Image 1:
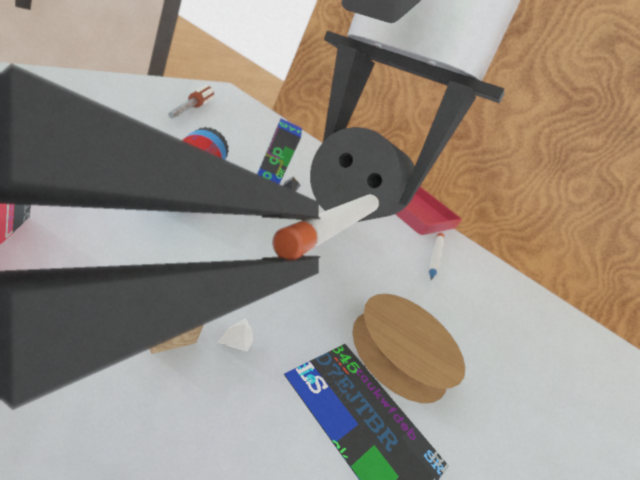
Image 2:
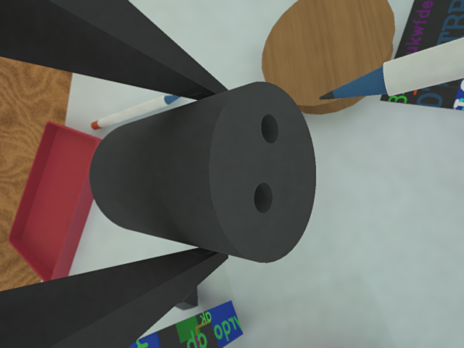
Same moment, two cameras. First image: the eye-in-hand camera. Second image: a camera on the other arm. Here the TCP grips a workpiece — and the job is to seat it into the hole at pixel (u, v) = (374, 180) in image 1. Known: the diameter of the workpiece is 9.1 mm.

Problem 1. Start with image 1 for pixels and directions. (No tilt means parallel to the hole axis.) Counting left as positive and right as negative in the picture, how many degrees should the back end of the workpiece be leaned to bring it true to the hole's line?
2°

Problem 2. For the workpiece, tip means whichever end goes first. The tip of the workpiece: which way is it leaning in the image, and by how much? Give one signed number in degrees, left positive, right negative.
2°

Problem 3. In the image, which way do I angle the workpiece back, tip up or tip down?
Tip down

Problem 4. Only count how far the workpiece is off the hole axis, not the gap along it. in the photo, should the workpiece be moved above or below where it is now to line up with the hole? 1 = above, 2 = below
1

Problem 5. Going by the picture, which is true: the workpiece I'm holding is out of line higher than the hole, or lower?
lower

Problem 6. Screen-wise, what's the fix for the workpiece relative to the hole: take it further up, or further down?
Take it further up on the screen.

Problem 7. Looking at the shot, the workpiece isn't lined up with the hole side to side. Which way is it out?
Right

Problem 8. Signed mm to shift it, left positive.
4.5 mm
